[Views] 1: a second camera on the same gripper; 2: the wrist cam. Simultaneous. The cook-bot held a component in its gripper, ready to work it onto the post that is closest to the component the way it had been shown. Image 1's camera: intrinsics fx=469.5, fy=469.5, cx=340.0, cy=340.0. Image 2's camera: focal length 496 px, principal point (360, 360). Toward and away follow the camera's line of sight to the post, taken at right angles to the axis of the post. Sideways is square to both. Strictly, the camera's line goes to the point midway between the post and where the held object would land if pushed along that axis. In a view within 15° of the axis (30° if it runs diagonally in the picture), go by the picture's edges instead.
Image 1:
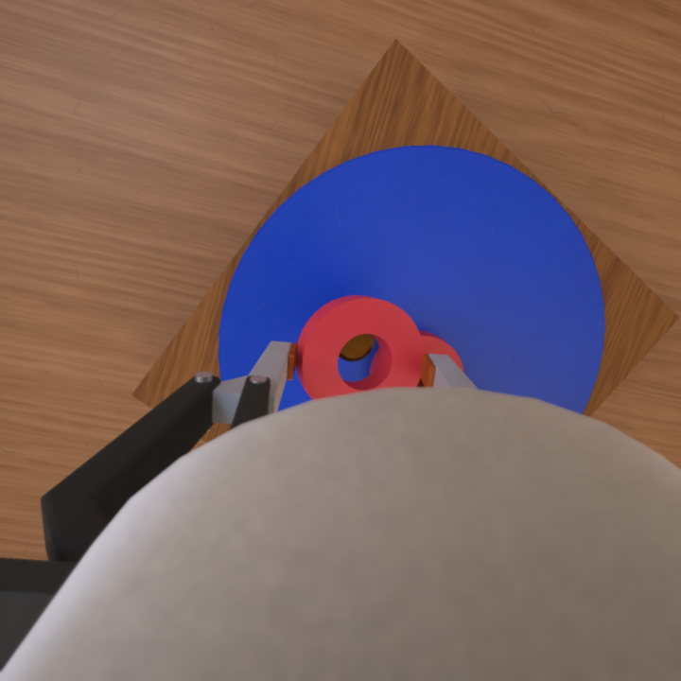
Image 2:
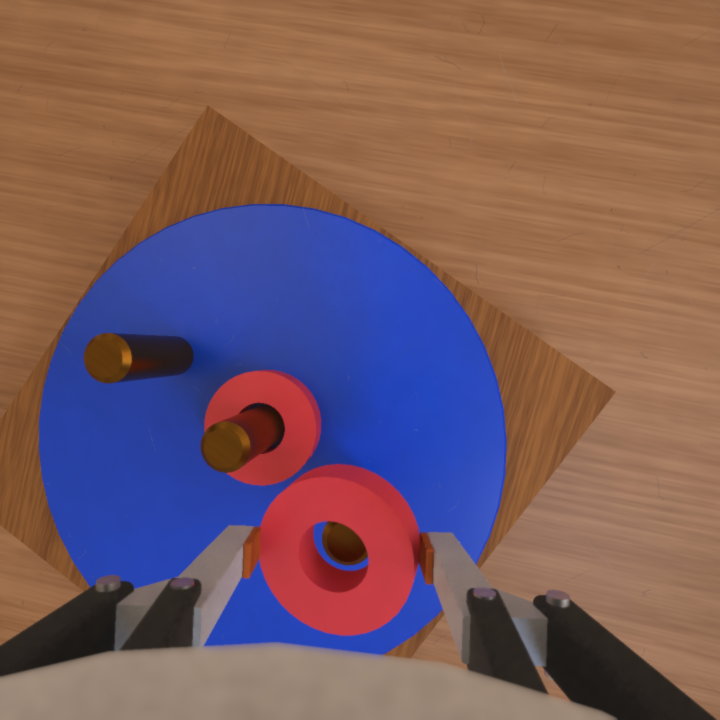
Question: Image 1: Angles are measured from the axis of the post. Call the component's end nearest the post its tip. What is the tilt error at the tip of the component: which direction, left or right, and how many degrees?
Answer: Left, 11°
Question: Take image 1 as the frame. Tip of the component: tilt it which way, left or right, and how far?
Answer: 11° to the right
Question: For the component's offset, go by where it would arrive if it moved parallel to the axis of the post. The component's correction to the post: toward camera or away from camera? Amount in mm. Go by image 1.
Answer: Toward camera, 3 mm.
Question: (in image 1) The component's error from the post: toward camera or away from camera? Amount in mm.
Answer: Away from camera, 3 mm.
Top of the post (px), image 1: (353, 342)
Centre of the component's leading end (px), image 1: (354, 355)
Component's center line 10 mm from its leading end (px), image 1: (363, 360)
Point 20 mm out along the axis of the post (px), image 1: (361, 356)
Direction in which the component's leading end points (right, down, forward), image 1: [-0.28, -0.17, 0.94]
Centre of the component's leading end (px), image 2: (345, 537)
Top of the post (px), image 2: (347, 541)
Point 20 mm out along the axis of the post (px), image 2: (338, 569)
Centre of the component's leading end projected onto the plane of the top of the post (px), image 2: (347, 530)
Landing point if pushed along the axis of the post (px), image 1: (352, 351)
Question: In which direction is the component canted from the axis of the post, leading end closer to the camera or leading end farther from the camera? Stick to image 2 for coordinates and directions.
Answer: Closer
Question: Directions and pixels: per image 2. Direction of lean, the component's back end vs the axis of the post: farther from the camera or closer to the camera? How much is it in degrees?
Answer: Farther, 7°
